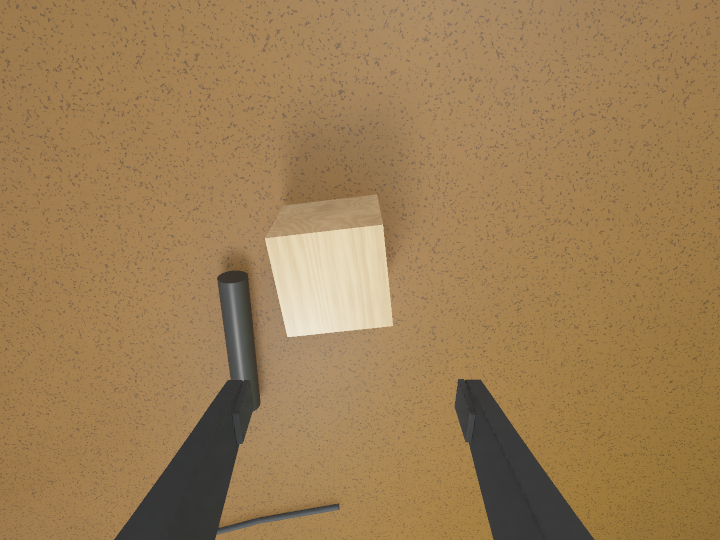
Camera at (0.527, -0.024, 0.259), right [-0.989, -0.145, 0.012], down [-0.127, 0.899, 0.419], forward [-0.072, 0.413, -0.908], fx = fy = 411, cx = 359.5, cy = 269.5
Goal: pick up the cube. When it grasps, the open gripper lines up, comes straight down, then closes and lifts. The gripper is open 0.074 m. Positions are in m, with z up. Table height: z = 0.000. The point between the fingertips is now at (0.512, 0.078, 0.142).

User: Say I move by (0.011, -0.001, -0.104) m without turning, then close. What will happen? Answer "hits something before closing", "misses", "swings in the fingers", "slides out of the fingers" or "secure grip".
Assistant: secure grip

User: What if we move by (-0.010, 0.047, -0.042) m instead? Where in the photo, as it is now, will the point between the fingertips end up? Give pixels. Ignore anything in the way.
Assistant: (361, 409)

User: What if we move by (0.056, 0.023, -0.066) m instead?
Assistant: (243, 328)
